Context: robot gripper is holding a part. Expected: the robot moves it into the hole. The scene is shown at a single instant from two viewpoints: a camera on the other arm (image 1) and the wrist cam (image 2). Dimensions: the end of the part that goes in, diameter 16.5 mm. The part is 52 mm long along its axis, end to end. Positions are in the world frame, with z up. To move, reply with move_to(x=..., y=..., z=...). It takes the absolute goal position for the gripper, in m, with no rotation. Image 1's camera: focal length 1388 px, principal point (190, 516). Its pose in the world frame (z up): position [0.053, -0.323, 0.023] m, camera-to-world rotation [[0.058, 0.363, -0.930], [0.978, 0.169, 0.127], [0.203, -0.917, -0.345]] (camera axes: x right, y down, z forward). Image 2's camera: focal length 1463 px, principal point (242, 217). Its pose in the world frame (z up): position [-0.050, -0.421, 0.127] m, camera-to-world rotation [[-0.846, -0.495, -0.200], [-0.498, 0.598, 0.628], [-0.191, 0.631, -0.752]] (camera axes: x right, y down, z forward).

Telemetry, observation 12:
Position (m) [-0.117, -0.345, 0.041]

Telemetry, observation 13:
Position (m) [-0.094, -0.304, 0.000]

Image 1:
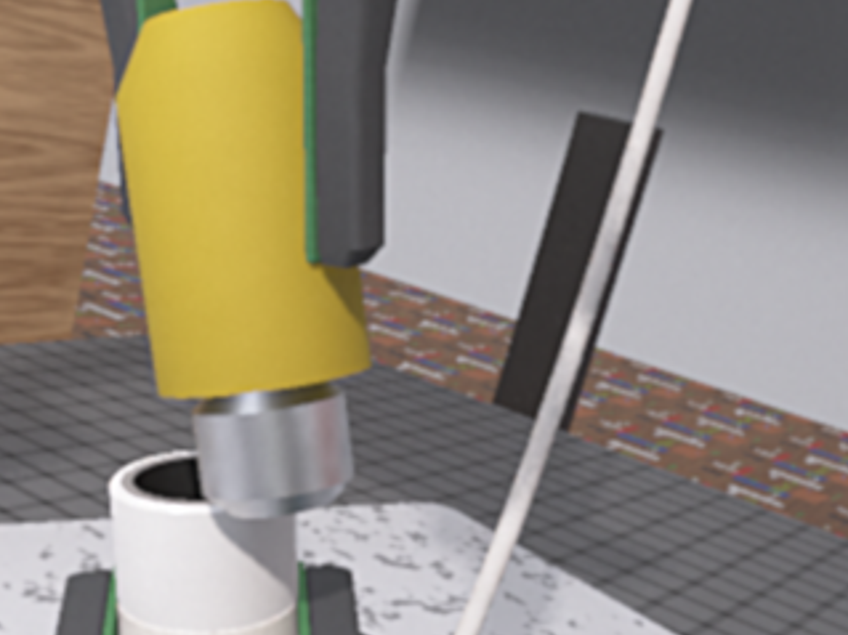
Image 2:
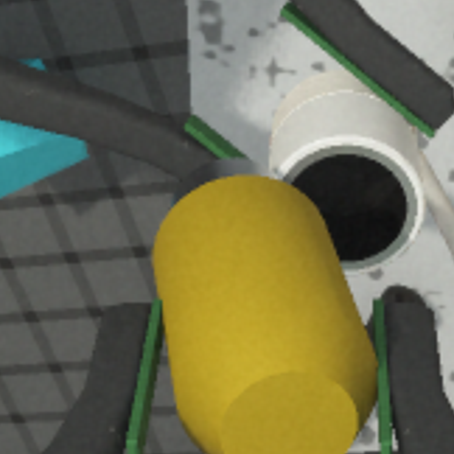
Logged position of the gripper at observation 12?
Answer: [-0.117, -0.345, 0.041]
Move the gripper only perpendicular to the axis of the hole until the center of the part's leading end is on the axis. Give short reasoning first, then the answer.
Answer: Now at [-0.094, -0.304, 0.000]
Move by [-0.014, -0.007, -0.002]
x: -0.094 - 0.014 = -0.108
y: -0.304 - 0.007 = -0.311
z: 0.000 - 0.002 = -0.002
Final answer: move_to(x=-0.108, y=-0.311, z=-0.002)
